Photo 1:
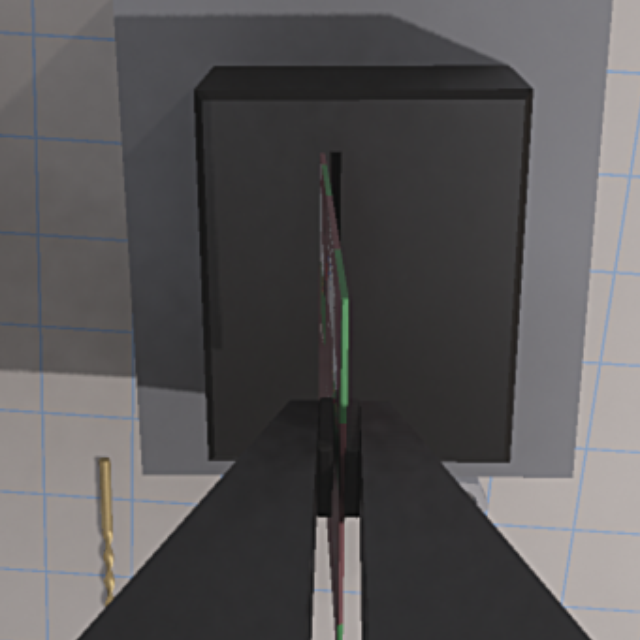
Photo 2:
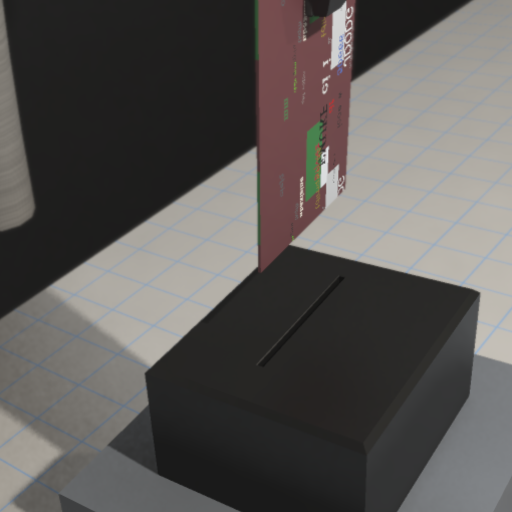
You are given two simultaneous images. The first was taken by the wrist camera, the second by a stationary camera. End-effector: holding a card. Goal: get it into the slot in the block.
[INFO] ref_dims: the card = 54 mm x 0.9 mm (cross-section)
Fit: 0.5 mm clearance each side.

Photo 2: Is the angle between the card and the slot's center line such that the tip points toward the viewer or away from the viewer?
Away

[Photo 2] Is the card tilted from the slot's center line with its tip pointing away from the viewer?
Yes

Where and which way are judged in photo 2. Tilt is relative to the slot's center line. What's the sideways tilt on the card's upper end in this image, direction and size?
Right, 2°

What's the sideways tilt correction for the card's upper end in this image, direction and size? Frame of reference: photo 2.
Left, 2°

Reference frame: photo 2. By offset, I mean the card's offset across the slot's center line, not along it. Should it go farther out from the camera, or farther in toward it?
Farther in toward the camera, 6 mm.

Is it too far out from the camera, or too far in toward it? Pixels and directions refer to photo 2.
Too far out from the camera, 6 mm.

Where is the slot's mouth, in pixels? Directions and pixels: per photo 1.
[335, 278]

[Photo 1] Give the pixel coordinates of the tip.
[321, 290]

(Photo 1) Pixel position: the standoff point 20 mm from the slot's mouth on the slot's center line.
[334, 305]

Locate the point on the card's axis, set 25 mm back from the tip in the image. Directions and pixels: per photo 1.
[326, 333]

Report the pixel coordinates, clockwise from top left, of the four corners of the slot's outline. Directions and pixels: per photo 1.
[330, 155], [339, 155], [338, 393], [330, 393]

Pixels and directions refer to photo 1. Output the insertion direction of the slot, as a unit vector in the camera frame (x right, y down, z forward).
[0.03, -0.38, 0.92]

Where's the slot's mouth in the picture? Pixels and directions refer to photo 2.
[303, 318]

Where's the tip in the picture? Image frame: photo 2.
[304, 228]

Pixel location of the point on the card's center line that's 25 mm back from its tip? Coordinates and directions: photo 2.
[306, 155]

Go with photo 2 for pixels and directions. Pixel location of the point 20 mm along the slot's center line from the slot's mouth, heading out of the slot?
[302, 264]

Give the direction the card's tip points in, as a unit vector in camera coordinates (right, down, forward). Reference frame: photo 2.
[0.10, 0.82, 0.57]

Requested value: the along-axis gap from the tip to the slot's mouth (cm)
2.9

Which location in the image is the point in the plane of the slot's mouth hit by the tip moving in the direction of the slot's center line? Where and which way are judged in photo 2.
[305, 306]

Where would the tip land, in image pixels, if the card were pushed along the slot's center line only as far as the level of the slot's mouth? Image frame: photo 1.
[324, 252]

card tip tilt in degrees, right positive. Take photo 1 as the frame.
-3

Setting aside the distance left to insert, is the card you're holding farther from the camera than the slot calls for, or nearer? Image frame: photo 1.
Nearer

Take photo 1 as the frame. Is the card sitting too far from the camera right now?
No
